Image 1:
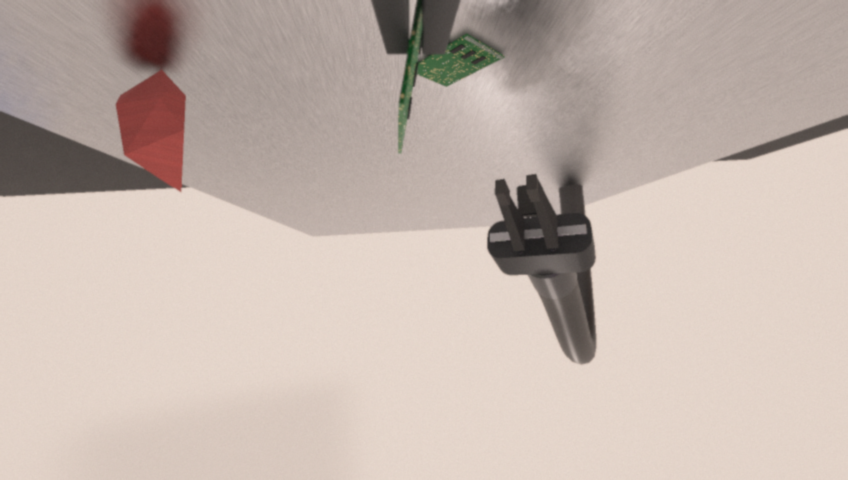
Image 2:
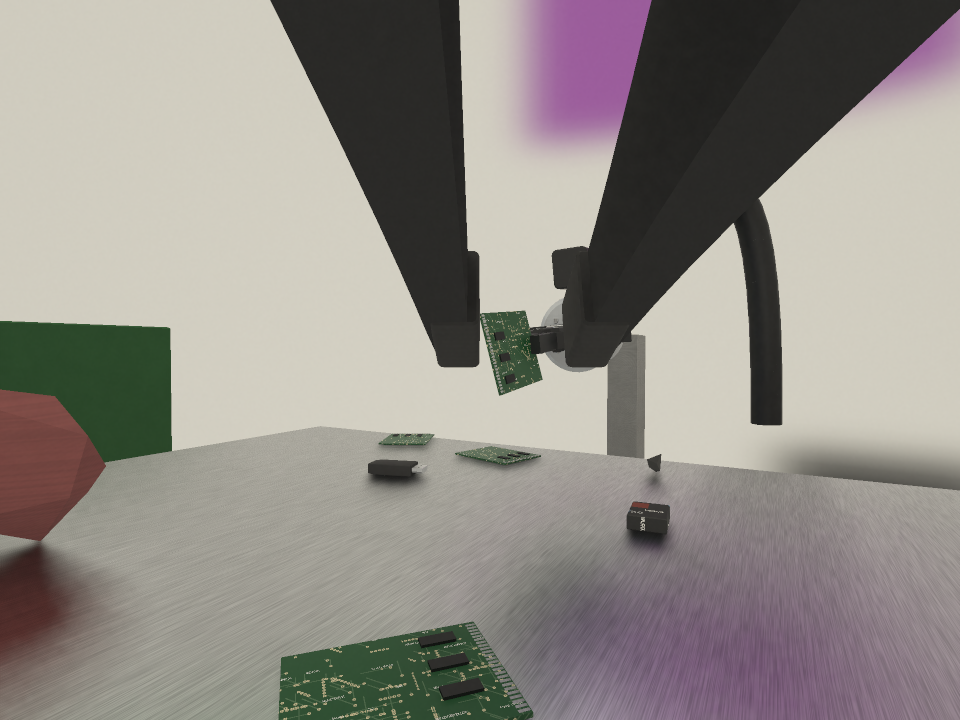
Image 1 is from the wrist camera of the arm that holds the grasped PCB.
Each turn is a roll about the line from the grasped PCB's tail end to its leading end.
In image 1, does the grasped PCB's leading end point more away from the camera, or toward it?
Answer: away
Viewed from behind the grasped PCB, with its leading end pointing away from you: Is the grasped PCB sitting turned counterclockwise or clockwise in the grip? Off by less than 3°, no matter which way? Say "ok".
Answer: clockwise
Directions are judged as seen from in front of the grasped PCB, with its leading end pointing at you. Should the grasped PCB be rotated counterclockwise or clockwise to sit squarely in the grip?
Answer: clockwise
